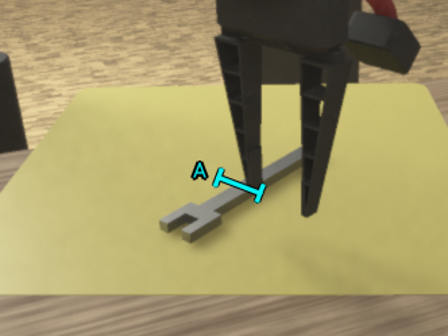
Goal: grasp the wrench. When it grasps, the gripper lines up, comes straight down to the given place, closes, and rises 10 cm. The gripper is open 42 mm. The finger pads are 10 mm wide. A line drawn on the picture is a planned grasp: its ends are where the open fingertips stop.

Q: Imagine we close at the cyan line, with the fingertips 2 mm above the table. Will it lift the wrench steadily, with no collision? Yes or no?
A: Yes
